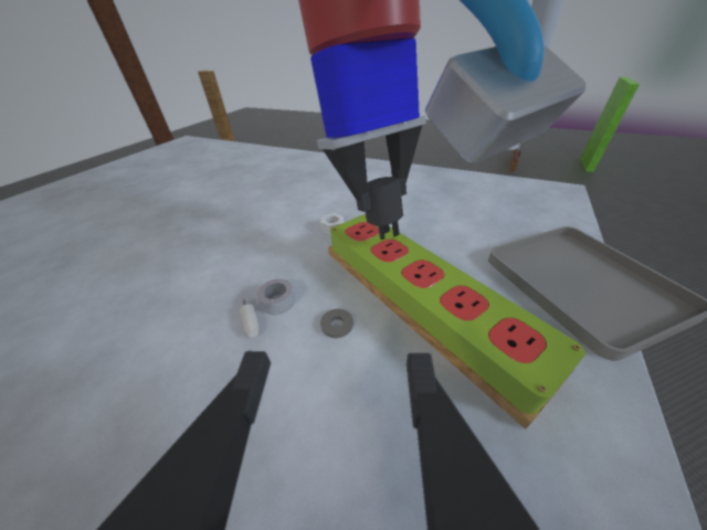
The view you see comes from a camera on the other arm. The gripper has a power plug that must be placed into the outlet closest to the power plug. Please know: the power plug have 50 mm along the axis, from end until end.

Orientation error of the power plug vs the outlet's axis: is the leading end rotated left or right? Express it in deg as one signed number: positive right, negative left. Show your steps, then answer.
Leading end at (387, 236)
30 mm back along its center line: (383, 204)
If it were straight, that would be at (389, 206)
The difference has a component of 6.2 px left
At about 1.19 px/mm, that's 6.2 / 1.19 = 5.2 mm
Its top leans asin(5.2 / 30) = 10° that way, so its leading end points right
Answer: 10
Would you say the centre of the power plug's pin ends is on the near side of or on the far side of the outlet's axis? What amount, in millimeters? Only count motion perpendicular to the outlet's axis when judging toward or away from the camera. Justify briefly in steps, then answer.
Leading end at (387, 236), outlet at (389, 249)
Gap along the axis ≈ 13.5 mm
Pushed straight in, it lands at (387, 248)
Its miss has a component of 1.6 px to the far side
Scale that way ≈ 0.65 px/mm
Offset = 1.6 / 0.65 = 2.5 mm
Answer: far side, 2.5 mm
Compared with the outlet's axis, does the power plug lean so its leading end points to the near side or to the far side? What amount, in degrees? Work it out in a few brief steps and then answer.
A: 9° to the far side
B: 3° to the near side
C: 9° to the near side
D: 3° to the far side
Leading end at (387, 236)
30 mm back along its center line: (383, 204)
If it were straight, that would be at (389, 206)
The difference has a component of 2.8 px to the far side
At about 0.58 px/mm, that's 2.8 / 0.58 = 4.8 mm
Its top leans asin(4.8 / 30) = 9° that way, so its leading end points to the near side
Answer: C
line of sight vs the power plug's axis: 65°
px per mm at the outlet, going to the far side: 0.7
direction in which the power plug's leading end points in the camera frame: [0.19, 0.85, 0.49]
